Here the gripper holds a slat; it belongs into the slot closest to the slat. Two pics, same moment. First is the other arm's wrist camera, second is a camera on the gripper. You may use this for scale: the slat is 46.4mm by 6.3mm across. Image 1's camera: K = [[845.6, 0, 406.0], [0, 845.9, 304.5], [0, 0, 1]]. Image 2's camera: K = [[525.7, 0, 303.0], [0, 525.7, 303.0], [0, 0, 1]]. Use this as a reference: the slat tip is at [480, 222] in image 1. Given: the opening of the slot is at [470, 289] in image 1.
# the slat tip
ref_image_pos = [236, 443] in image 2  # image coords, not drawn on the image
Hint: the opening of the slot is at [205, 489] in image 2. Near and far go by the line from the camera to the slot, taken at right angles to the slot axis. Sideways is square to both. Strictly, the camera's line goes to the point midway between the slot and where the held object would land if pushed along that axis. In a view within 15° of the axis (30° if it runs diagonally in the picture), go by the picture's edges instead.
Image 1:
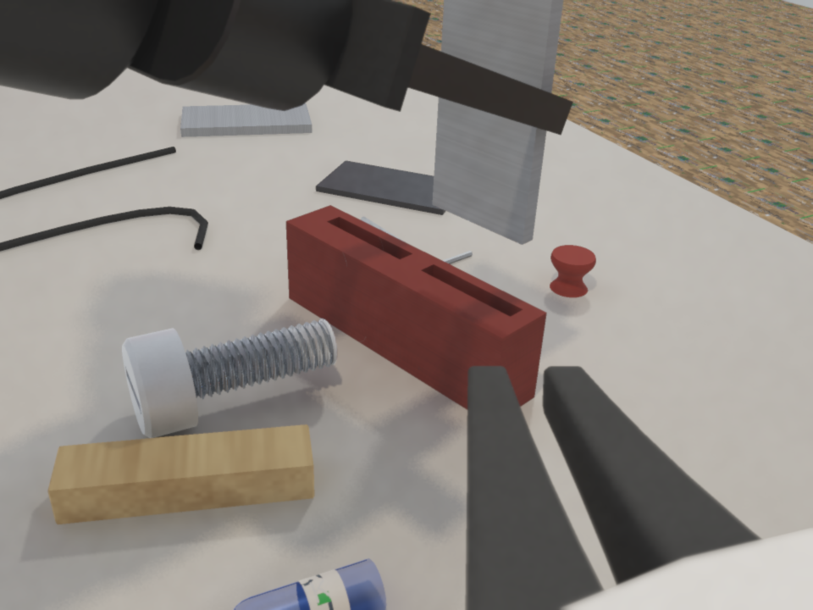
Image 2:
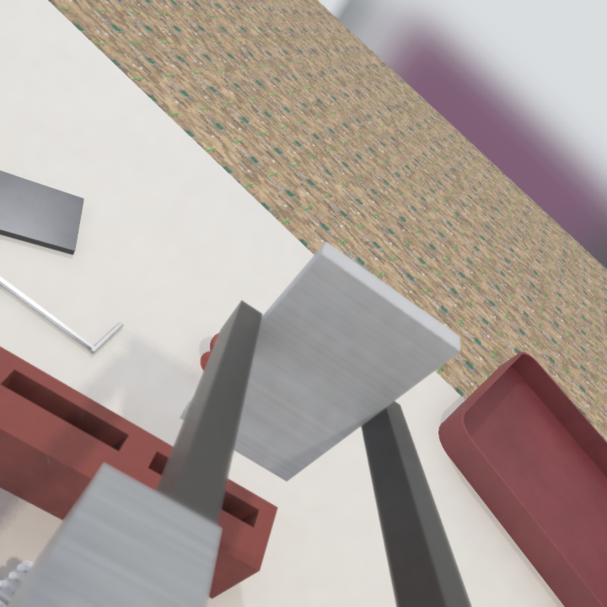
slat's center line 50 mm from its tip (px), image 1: [492, 96]
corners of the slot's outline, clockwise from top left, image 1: [420, 270], [433, 264], [523, 309], [510, 316]
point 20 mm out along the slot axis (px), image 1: [473, 244]
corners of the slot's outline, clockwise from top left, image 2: [156, 451], [259, 509], [253, 527], [147, 467]
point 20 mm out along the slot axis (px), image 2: [229, 468]
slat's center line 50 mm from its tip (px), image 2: [311, 374]
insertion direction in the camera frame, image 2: [-0.54, 0.59, 0.60]
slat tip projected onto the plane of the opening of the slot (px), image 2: [205, 473]
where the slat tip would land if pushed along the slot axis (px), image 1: [475, 281]

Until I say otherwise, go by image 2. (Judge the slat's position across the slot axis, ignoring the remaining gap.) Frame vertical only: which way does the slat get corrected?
Toward the bottom

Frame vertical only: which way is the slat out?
Toward the top

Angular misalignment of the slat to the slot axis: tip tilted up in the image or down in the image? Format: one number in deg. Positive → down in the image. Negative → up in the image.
0

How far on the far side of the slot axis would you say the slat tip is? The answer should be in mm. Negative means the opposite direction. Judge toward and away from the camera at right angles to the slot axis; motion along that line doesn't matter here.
4.7

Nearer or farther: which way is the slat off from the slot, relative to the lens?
Farther

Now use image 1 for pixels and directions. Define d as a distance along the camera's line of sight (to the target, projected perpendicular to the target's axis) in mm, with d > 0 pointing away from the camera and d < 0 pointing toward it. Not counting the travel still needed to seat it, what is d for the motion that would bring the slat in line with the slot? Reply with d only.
-6.4
